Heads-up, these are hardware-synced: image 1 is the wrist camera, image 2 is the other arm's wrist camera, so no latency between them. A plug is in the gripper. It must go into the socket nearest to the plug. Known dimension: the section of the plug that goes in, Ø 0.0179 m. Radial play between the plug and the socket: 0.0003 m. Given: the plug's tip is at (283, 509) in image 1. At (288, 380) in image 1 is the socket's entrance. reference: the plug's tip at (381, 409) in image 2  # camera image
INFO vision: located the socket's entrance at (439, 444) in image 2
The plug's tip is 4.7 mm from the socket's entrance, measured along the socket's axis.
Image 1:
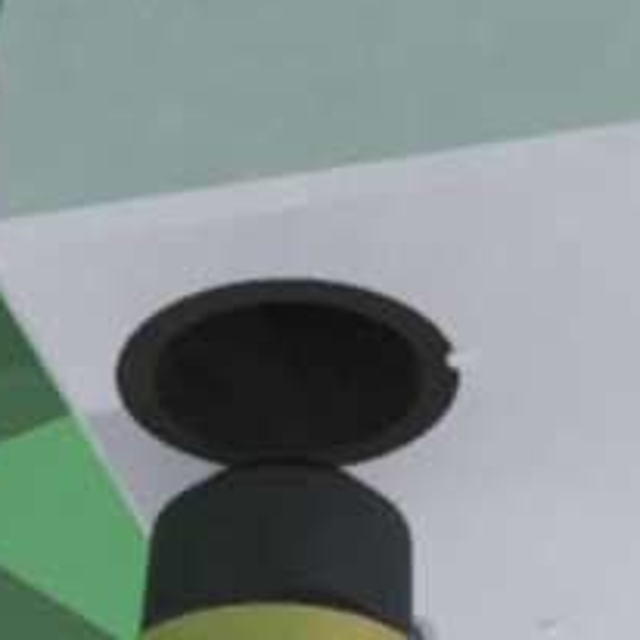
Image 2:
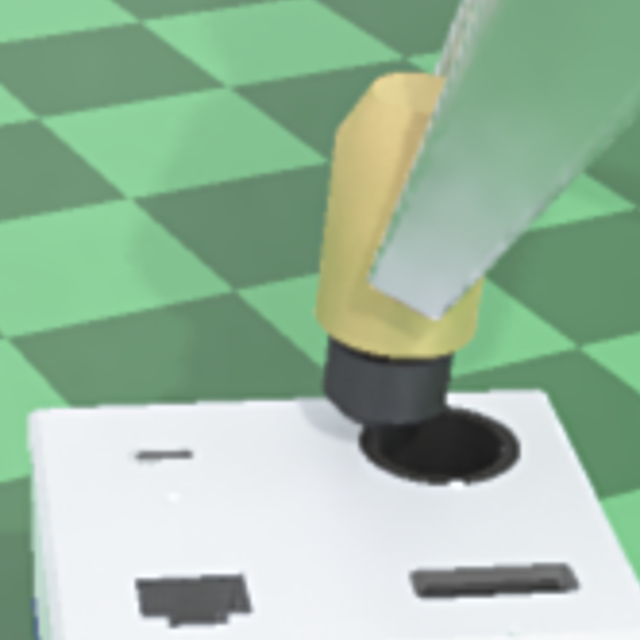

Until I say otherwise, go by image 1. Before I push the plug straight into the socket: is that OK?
Not yet. Tilt the plug's rear end 4° to the far side, pivoting on its tip. Shift the plug 8.7 mm to the near side. Then slide it straight in.
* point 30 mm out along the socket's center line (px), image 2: (456, 250)
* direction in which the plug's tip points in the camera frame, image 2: [-0.10, 0.80, 0.59]
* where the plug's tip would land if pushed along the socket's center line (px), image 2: (379, 438)
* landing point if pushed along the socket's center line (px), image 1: (285, 449)
